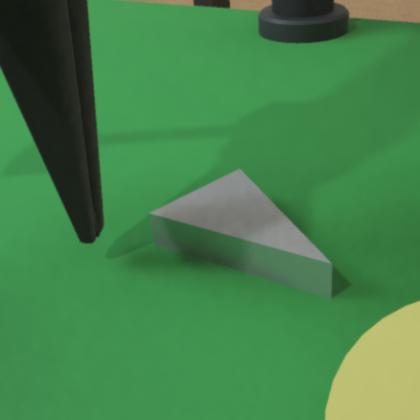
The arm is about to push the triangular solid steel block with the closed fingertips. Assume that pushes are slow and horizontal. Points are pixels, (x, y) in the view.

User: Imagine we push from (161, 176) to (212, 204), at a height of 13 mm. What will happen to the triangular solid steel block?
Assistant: It slides along with almost no turn.
